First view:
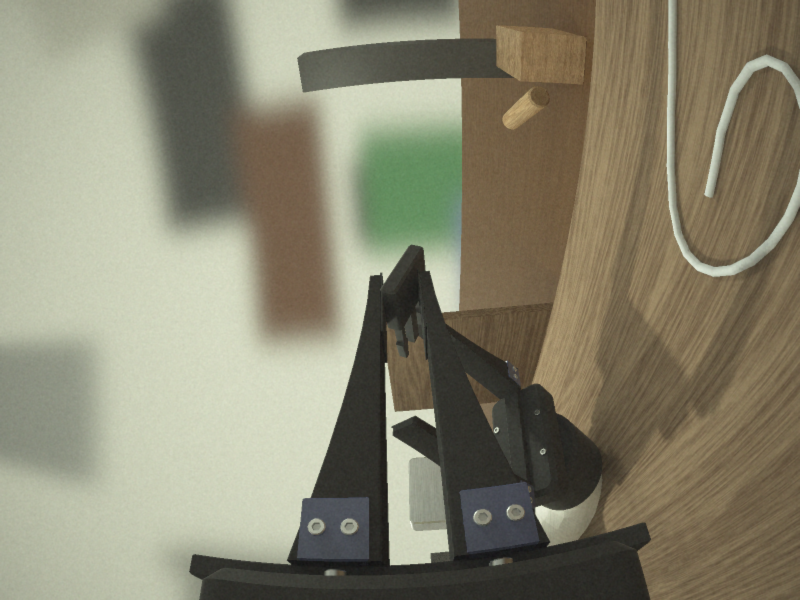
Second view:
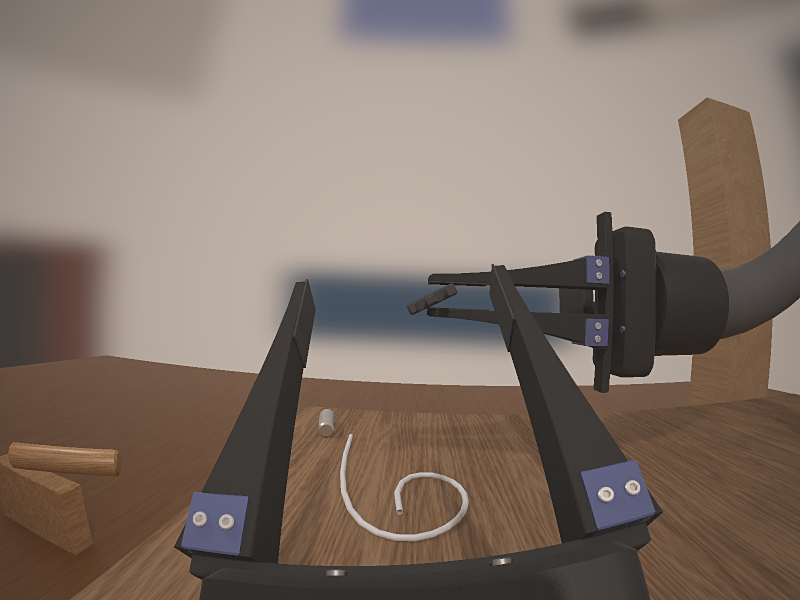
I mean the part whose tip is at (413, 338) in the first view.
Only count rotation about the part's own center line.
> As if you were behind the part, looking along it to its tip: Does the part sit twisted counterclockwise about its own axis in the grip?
No

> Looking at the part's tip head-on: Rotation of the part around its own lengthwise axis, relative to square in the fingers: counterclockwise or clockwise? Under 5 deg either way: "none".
Counterclockwise

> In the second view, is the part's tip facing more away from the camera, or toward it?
Toward

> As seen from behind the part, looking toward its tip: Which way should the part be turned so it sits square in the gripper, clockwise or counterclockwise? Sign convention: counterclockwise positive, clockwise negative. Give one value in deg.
27

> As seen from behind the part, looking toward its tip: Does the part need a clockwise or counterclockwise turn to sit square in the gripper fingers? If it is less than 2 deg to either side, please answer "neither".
Counterclockwise
